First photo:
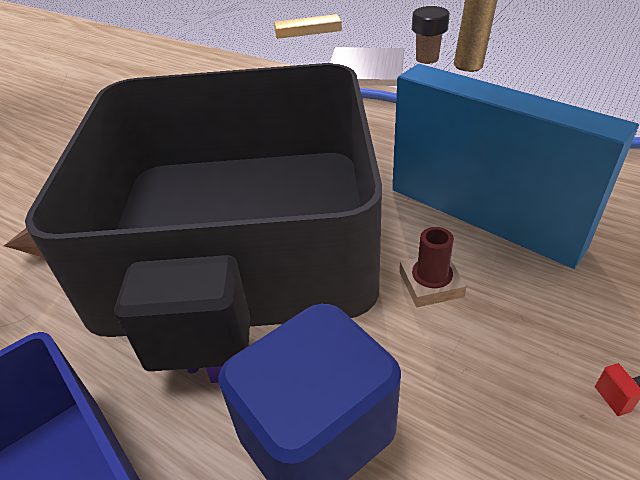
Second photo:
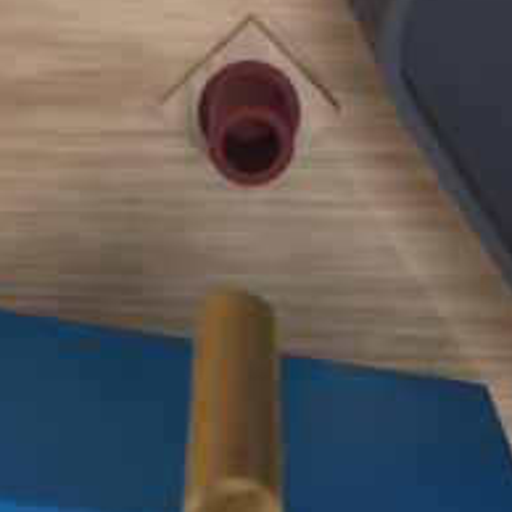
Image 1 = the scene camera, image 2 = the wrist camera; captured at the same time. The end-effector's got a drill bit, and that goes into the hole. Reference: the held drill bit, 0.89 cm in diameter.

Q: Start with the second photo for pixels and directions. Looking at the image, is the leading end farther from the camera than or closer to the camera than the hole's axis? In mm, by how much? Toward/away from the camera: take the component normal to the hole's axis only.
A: 0.8 mm closer
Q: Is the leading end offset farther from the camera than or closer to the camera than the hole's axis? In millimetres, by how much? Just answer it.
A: 0.8 mm closer
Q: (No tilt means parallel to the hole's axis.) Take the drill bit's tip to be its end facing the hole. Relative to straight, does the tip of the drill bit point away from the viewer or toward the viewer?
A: toward
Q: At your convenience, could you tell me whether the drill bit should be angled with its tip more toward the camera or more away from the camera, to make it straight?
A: Away
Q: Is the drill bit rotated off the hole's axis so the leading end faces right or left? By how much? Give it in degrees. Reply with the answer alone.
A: 1° right
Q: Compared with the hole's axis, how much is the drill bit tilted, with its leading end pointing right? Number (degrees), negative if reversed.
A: 1
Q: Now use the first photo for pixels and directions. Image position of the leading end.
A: (467, 68)
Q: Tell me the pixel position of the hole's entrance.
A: (437, 236)
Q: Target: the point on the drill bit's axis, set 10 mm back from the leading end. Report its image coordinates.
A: (474, 34)
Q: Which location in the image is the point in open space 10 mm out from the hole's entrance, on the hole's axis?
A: (439, 218)
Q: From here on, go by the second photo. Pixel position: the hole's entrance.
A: (251, 145)
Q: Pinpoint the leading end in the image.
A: (236, 321)
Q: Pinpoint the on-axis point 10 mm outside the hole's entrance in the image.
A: (252, 164)
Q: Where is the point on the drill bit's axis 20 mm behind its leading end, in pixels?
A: (234, 426)
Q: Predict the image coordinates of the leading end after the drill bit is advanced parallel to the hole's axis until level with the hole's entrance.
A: (232, 141)
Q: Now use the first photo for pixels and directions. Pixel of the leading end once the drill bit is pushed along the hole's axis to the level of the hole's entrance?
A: (443, 240)
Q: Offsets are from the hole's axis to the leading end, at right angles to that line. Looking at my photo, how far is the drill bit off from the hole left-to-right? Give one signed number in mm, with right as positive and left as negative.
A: +2.6 mm
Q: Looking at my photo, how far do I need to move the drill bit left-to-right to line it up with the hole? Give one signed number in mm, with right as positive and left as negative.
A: -2.6 mm
